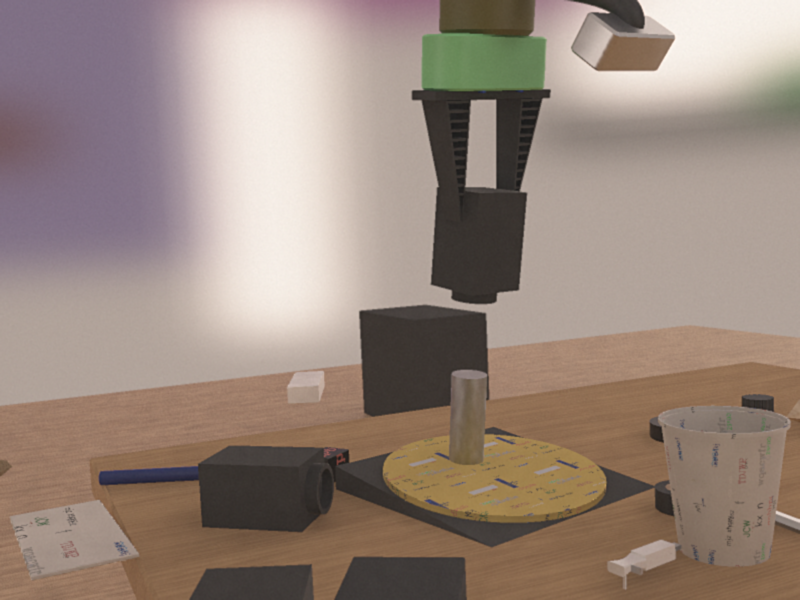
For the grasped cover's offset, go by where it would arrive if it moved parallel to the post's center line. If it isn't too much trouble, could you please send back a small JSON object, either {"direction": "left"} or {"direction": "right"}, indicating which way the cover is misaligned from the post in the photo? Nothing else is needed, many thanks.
{"direction": "right"}

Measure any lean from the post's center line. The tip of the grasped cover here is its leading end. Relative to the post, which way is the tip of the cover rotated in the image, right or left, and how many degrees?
Left, 2 degrees

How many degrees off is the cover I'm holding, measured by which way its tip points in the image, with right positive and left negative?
-2°
